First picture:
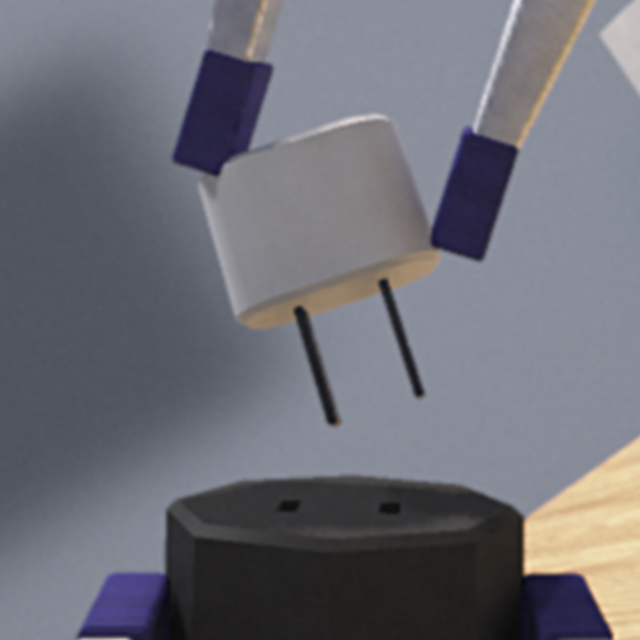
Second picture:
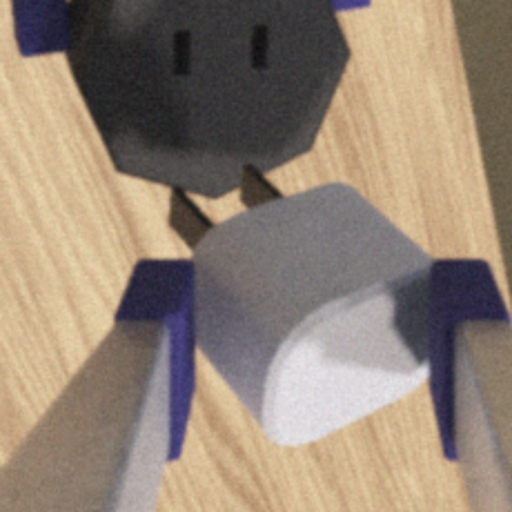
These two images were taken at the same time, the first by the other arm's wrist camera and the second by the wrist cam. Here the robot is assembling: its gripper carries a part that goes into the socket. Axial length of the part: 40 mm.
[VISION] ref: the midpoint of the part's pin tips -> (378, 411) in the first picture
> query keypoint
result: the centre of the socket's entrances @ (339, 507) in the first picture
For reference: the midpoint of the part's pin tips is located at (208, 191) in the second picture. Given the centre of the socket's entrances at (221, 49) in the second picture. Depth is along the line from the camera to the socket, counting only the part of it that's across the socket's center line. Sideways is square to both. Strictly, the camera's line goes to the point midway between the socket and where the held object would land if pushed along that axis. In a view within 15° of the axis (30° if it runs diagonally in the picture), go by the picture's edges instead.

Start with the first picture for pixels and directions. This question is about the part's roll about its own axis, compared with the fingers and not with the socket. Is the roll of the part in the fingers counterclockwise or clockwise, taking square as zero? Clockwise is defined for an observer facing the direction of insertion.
Clockwise

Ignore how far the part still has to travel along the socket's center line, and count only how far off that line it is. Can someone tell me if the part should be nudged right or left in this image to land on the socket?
It should be nudged left.

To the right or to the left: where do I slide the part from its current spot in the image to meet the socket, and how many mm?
To the left, 5.1 mm

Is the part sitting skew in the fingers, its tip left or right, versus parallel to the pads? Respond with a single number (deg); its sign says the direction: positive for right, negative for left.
35

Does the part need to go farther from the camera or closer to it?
Closer to the camera, by 18.6 mm.

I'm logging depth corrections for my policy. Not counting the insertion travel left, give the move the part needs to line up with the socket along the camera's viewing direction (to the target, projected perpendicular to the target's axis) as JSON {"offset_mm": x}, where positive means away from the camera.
{"offset_mm": -18.6}

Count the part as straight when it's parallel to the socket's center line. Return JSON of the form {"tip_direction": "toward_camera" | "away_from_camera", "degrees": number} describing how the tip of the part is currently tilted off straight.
{"tip_direction": "toward_camera", "degrees": 11}

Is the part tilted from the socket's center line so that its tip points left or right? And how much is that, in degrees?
Right, 18°

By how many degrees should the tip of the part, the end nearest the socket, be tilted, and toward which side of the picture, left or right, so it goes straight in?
18° to the left
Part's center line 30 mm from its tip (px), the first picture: (316, 213)
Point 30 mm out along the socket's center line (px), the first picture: (341, 265)
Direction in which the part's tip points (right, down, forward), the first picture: [0.30, 0.91, -0.30]
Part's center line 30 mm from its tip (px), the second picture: (324, 312)
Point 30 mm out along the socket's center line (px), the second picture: (272, 124)
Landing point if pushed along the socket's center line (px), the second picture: (195, 164)
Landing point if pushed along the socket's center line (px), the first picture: (377, 482)
